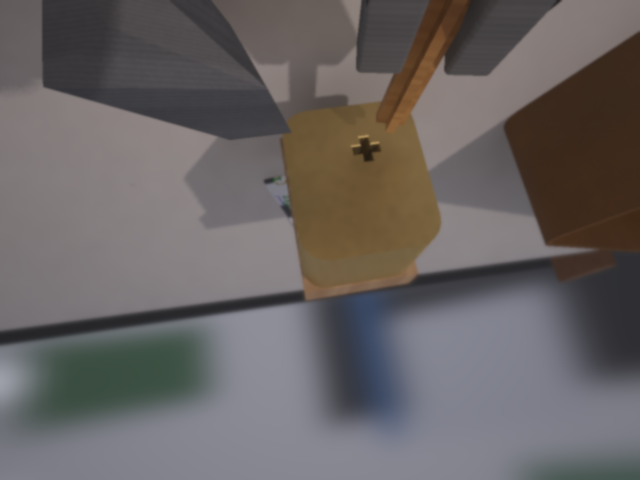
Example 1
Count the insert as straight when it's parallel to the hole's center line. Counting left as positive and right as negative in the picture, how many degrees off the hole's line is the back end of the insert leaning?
-6°
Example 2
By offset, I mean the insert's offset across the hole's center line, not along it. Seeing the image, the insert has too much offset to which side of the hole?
The right
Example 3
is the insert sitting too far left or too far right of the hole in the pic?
too far right
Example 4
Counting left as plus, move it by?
3.9 mm
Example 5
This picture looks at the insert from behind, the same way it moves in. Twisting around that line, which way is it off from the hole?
Clockwise.
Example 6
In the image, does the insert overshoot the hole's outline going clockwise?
Yes.
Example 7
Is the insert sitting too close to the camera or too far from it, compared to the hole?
Too far
